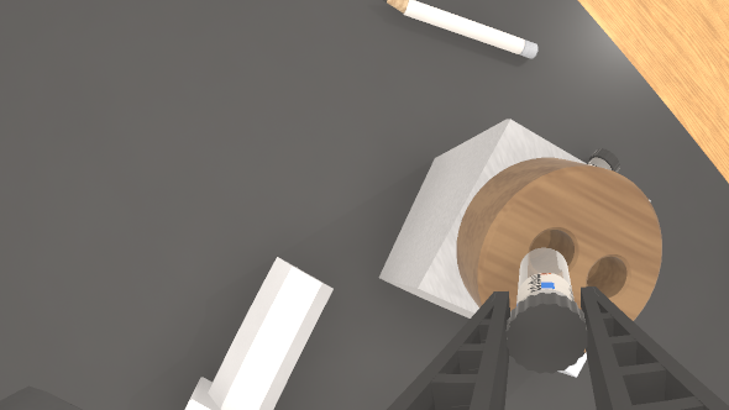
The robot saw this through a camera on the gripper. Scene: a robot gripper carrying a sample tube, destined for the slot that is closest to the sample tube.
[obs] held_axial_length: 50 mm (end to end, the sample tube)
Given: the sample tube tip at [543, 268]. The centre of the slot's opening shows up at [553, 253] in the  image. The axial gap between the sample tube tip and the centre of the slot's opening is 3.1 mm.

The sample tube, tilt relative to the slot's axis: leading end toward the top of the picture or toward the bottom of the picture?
Up
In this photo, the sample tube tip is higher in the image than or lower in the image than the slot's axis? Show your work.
Leading end at [543, 268], slot at [553, 253]
Gap along the axis ≈ 3.1 mm
Pushed straight in, it lands at [540, 266]
Its miss has a component of 10.9 px toward the bottom of the picture
Scale that way ≈ 2.85 px/mm
Offset = 10.9 / 2.85 = 3.8 mm
Answer: Lower
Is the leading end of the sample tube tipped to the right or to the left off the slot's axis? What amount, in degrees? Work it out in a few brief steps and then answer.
Leading end at [543, 268]
30 mm back along its center line: [545, 306]
If it were straight, that would be at [585, 300]
The difference has a component of 37.4 px to the left
At about 3.46 px/mm, that's 37.4 / 3.46 = 10.8 mm
Its back end leans asin(10.8 / 30) = 21° that way, so its leading end points to the right
Answer: 21° right
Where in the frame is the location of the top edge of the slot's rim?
[554, 230]
